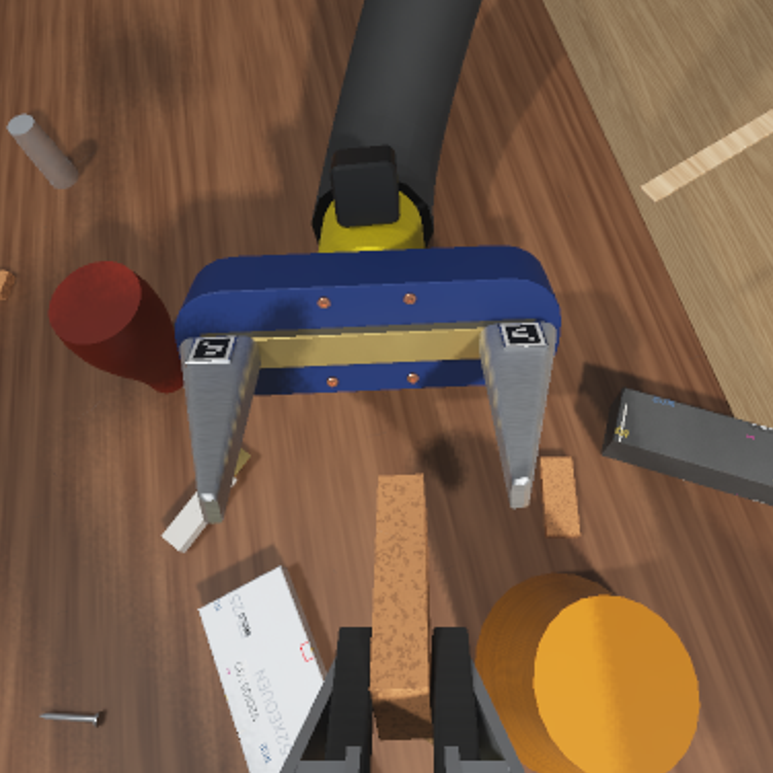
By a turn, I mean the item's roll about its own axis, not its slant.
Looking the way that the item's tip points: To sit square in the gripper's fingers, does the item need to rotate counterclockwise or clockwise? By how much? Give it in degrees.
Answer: Clockwise, 4.1°

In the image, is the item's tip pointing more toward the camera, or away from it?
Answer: Away

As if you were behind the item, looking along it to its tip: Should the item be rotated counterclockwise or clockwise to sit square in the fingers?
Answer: Clockwise

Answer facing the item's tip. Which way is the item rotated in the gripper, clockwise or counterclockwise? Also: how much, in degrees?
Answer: Clockwise, 4.1°
